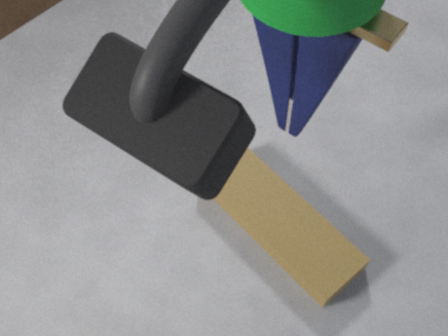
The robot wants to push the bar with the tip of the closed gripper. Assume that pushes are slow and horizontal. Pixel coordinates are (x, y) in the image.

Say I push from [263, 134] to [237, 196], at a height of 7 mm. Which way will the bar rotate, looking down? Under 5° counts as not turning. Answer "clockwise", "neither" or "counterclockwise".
counterclockwise

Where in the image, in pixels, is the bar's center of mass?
[279, 220]

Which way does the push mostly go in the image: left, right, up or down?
down
